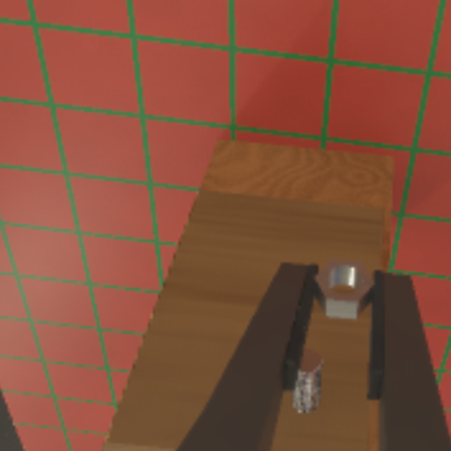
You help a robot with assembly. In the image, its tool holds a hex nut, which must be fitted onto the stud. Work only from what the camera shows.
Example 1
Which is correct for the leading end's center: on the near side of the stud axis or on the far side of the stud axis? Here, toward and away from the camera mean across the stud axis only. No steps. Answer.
Far side
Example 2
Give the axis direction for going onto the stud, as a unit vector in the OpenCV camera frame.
[-0.07, 0.78, 0.62]
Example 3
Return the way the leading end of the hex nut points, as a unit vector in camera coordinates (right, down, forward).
[-0.07, 0.78, 0.62]
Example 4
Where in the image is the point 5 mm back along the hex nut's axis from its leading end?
(344, 280)
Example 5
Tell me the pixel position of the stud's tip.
(307, 360)
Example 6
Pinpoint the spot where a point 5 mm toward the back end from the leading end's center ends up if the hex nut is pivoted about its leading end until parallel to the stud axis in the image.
(344, 280)
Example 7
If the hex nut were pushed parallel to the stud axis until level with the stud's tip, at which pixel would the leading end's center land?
(338, 355)
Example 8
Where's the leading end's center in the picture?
(343, 297)
